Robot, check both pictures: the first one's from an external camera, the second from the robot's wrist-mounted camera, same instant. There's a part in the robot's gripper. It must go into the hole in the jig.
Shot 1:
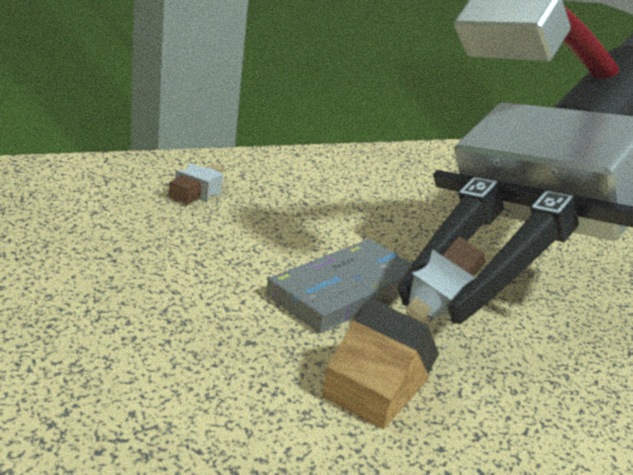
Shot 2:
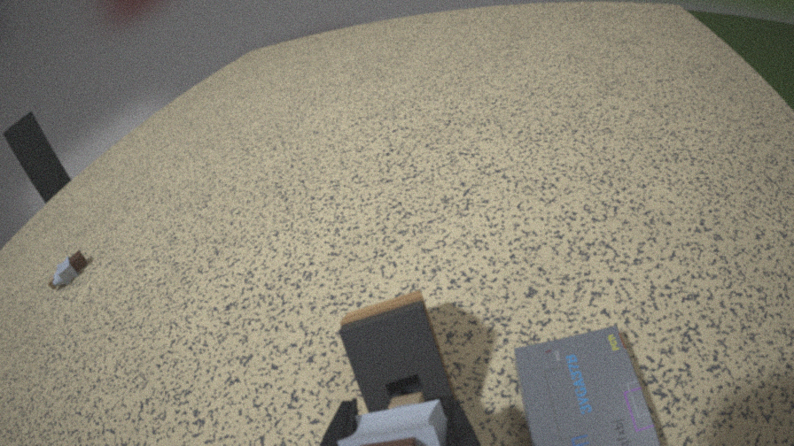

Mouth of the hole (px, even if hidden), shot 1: (408, 331)
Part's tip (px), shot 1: (413, 319)
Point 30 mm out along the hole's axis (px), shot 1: (436, 279)
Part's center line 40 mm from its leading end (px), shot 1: (463, 259)
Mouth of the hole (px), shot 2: (406, 394)
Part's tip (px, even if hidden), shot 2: (412, 405)
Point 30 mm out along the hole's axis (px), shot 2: (408, 431)
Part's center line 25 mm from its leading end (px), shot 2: (398, 443)
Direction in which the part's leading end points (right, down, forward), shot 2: [0.18, 0.00, 0.98]
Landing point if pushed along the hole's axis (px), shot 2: (411, 398)
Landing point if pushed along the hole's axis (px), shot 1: (406, 331)
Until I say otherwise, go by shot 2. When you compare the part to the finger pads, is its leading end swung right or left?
Right
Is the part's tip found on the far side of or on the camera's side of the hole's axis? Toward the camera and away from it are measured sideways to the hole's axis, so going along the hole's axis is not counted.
Far side
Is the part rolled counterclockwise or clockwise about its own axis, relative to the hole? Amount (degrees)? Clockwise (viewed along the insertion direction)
Clockwise, 1°
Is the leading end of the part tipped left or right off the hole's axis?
Right
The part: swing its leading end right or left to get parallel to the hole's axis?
Left
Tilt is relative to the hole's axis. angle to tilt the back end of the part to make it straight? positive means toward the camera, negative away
+4°
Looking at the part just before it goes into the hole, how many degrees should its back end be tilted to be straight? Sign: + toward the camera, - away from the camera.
+4°
